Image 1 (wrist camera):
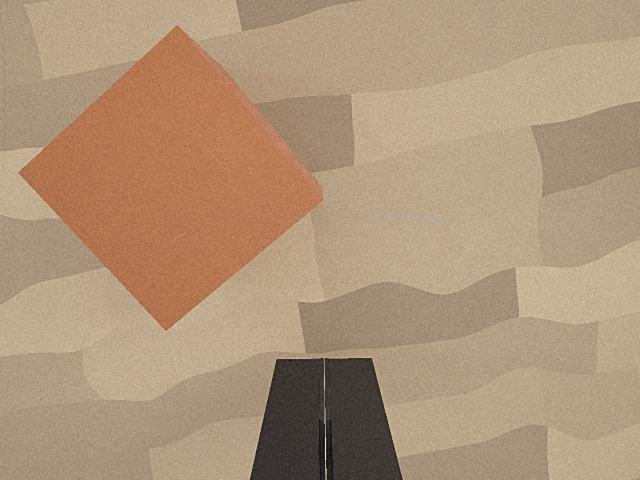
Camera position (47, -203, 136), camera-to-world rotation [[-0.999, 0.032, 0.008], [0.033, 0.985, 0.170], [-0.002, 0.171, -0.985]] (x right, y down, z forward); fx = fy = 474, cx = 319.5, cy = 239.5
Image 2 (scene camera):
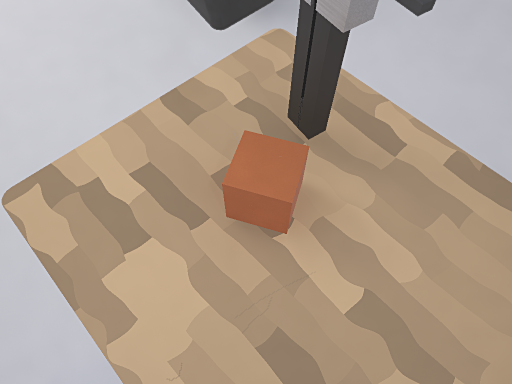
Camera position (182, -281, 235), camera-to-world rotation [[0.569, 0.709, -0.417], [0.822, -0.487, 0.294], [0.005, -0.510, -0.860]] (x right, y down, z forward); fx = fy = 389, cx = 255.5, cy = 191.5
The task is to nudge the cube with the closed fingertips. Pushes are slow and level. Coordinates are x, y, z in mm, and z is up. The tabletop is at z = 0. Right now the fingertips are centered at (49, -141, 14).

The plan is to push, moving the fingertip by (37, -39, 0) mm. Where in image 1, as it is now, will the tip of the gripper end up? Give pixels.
(176, 248)

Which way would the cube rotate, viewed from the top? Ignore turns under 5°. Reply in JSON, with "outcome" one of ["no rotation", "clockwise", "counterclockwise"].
{"outcome": "clockwise"}
